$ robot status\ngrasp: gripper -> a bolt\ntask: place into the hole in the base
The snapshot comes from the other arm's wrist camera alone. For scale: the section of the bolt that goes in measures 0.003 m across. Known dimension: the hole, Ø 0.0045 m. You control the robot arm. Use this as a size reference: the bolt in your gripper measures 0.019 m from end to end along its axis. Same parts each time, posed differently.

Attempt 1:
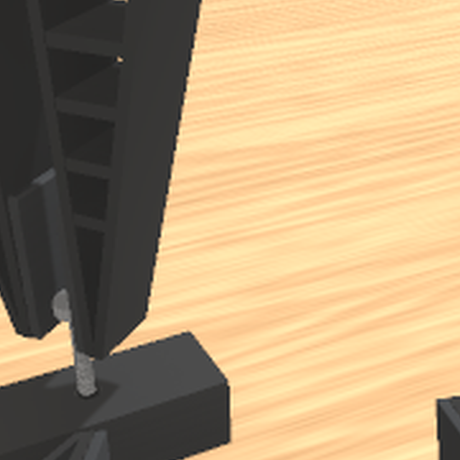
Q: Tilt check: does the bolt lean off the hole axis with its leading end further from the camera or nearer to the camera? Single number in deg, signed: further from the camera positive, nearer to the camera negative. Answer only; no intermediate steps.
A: 0
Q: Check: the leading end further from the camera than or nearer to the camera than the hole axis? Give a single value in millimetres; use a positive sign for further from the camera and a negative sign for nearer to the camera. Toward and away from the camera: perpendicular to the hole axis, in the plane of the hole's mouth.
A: 0.2
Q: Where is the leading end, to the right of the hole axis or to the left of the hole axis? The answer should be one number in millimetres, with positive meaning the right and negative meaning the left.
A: -0.1

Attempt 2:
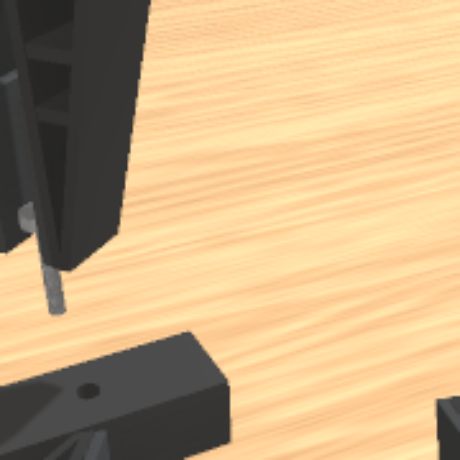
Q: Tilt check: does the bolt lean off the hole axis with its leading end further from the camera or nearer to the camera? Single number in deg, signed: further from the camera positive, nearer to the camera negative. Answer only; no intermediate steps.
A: 0
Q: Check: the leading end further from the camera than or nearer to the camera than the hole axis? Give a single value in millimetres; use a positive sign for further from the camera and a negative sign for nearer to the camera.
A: 2.6
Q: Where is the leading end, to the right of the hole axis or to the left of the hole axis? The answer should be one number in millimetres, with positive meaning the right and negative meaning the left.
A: -3.1

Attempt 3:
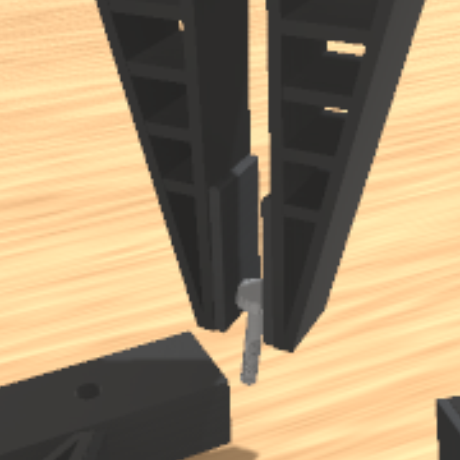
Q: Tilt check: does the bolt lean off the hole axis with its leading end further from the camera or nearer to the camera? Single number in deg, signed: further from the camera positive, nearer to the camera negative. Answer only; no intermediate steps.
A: 3
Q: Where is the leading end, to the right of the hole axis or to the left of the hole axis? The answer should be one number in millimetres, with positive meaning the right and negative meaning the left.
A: 28.1

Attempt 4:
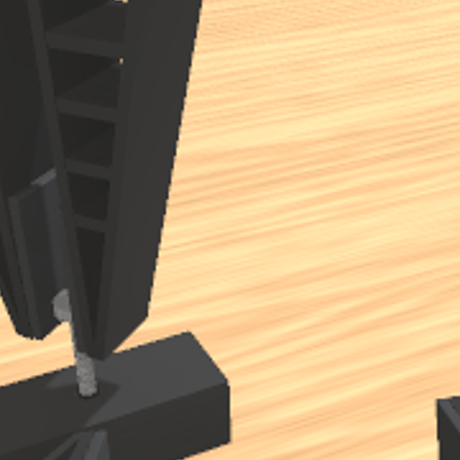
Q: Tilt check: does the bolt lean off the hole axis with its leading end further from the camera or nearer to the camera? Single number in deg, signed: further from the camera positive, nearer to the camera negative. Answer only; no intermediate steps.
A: 0
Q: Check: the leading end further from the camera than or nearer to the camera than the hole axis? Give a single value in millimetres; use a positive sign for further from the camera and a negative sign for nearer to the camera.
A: 0.0
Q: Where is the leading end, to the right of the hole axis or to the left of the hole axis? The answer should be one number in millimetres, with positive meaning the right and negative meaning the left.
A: 0.0

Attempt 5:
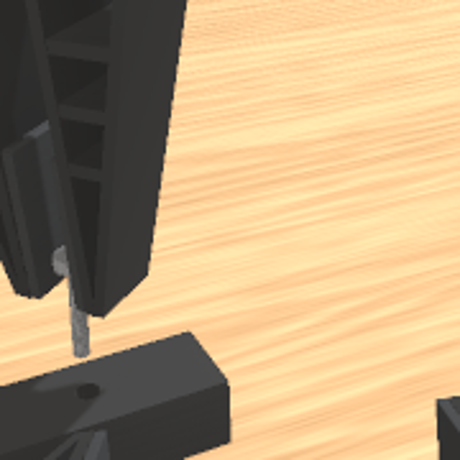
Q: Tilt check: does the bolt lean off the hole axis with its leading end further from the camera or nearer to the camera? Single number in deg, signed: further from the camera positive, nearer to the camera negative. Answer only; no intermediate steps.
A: -2
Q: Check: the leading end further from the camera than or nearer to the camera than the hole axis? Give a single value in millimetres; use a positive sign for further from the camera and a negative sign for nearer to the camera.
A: -0.4
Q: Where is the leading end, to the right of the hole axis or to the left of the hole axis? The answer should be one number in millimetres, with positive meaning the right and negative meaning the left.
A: -0.2

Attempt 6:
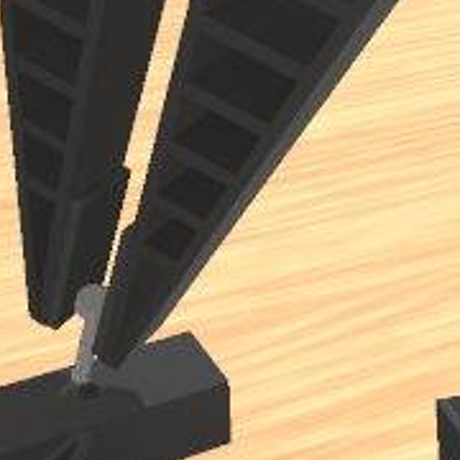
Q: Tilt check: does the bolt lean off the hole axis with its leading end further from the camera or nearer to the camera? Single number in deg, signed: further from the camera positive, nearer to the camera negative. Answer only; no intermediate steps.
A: 12
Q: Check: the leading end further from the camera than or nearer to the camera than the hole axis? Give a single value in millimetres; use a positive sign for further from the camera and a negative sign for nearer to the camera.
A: 0.4
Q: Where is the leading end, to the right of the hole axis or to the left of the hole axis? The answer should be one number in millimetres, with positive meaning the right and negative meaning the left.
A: -1.1

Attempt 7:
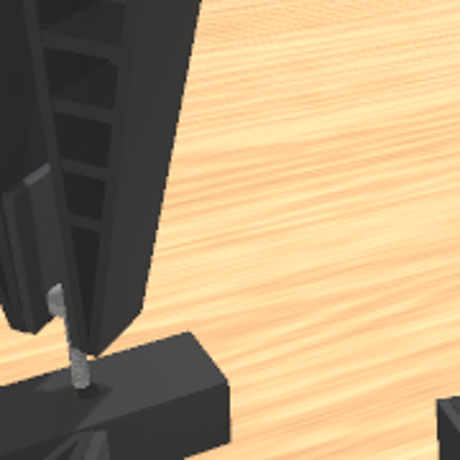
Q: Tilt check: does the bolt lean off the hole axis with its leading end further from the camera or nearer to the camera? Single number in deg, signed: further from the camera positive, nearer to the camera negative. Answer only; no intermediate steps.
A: 2
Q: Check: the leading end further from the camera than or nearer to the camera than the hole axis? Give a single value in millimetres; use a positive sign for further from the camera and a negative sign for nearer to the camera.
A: 0.5
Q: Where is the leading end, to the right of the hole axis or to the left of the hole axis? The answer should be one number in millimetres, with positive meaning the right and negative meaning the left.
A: -0.9

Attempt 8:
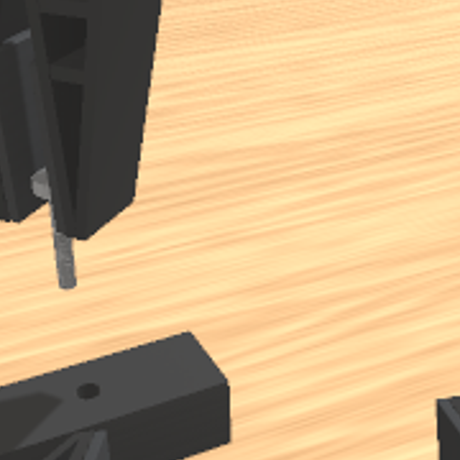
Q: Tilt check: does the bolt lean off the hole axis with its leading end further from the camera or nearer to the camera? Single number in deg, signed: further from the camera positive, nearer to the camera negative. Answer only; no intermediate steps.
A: -2
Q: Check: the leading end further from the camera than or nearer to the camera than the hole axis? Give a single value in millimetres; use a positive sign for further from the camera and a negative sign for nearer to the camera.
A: -0.8
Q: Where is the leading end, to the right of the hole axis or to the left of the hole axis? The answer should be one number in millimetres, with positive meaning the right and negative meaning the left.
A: -0.8
